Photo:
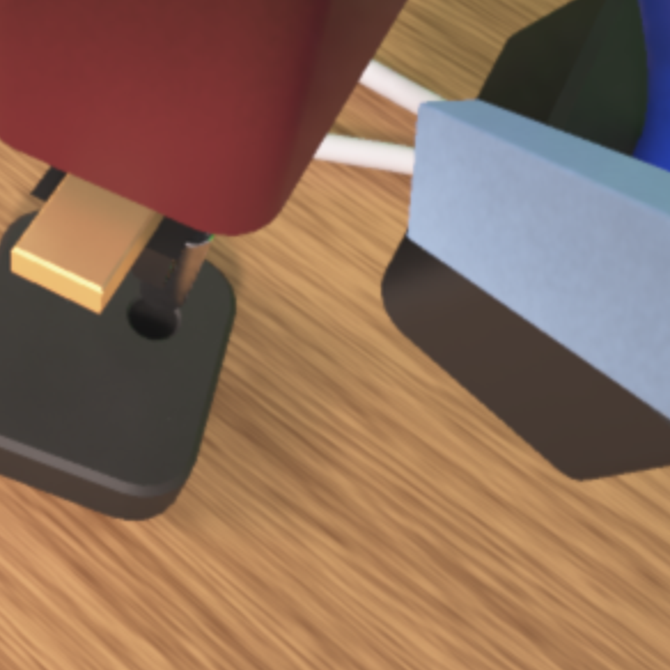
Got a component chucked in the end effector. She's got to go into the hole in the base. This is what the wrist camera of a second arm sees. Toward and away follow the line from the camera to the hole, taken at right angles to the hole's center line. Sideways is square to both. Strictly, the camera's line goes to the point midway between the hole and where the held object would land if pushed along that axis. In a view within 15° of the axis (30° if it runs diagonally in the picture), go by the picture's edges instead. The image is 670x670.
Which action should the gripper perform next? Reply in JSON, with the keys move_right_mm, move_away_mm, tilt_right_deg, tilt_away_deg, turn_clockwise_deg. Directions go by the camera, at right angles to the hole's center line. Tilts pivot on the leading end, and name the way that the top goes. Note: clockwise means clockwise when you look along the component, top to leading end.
{"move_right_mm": 0.2, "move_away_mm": 0.1, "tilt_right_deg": 0, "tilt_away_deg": 0, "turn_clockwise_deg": 0}
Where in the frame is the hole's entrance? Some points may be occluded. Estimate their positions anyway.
(153, 316)
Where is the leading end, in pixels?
(163, 290)
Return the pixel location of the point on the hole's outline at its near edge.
(146, 335)
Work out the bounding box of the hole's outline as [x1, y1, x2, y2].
[129, 295, 178, 338]
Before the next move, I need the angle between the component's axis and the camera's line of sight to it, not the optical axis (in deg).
33 degrees
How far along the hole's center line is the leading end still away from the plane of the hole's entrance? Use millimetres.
10 mm
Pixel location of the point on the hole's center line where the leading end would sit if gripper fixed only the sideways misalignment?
(164, 290)
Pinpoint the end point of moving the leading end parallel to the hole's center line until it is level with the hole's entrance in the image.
(152, 316)
